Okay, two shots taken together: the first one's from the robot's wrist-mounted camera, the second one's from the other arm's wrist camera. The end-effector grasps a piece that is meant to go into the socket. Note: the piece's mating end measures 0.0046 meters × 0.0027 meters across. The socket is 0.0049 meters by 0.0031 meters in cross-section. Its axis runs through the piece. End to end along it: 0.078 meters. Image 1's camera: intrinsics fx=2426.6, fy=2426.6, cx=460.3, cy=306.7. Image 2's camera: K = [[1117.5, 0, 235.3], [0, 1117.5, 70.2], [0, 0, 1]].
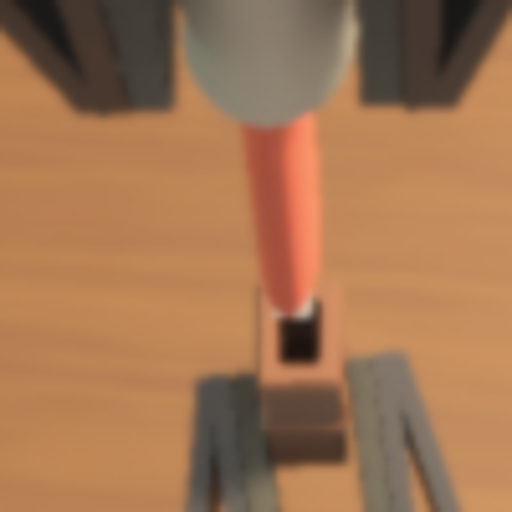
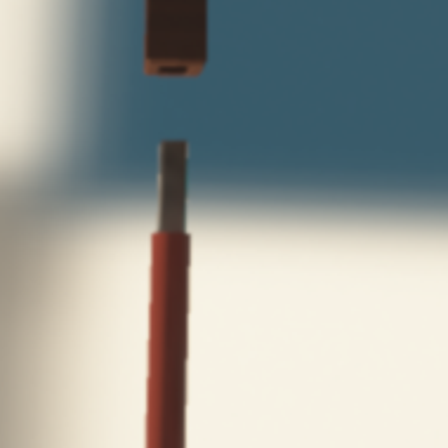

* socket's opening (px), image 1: (298, 331)
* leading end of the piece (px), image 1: (292, 285)
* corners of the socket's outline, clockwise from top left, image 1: (276, 299), (319, 298), (320, 364), (276, 365)
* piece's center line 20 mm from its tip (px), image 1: (282, 177)
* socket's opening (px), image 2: (174, 70)
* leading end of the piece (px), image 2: (173, 142)
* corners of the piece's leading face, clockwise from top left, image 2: (161, 139), (188, 140), (185, 145), (159, 144)
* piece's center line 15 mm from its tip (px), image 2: (169, 294)
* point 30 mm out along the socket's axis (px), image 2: (169, 376)
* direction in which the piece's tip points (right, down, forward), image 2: [0.02, -0.98, 0.18]
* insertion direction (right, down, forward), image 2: [0.01, -0.98, 0.18]
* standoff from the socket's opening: 7.2 mm
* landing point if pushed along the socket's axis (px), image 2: (175, 72)
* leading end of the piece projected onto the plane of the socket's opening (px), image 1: (296, 319)
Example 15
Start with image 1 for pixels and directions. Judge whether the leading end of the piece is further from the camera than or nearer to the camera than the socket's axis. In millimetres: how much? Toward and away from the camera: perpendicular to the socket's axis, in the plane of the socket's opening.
1.0 mm further
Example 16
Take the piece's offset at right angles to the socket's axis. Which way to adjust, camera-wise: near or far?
Near.
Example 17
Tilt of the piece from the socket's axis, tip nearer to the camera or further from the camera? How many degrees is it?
0°
